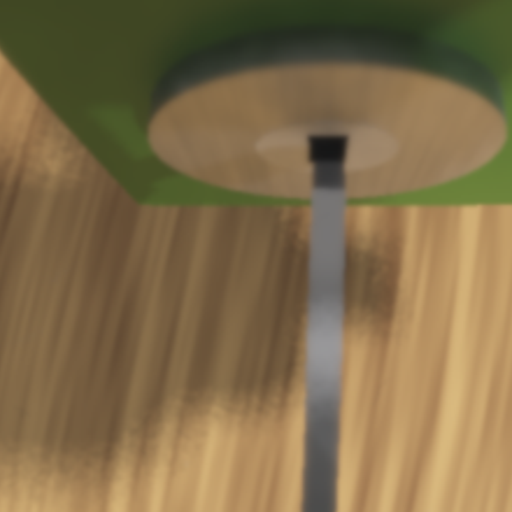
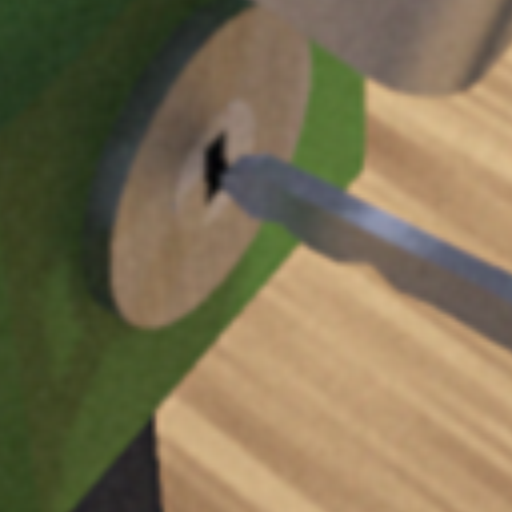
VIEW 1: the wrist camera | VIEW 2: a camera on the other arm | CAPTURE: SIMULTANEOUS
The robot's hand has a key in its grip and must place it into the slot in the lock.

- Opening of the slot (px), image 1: (327, 149)
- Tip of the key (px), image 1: (328, 165)
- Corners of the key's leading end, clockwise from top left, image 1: (313, 161), (344, 162), (343, 169), (313, 168)
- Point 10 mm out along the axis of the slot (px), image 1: (328, 266)
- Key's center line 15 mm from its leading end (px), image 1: (323, 346)
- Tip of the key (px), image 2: (230, 172)
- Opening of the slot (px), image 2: (215, 167)
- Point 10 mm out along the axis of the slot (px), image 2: (315, 214)
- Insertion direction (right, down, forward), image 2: [-0.80, -0.37, 0.47]
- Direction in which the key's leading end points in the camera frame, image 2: [-0.78, -0.39, 0.48]
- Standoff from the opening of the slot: 2 mm
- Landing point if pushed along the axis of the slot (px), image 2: (216, 165)
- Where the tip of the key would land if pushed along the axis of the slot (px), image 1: (328, 148)
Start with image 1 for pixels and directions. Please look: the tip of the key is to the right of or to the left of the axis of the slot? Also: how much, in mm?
0 mm
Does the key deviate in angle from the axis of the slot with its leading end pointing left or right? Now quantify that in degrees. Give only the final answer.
2° right
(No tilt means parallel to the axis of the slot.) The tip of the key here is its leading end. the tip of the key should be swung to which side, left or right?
left
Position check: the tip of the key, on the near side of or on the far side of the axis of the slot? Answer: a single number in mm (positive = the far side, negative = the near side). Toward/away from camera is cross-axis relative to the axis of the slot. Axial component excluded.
0
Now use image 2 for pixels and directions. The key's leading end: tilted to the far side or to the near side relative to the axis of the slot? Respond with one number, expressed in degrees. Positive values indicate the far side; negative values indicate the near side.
1
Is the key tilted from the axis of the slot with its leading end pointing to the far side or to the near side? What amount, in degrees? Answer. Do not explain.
1° to the far side
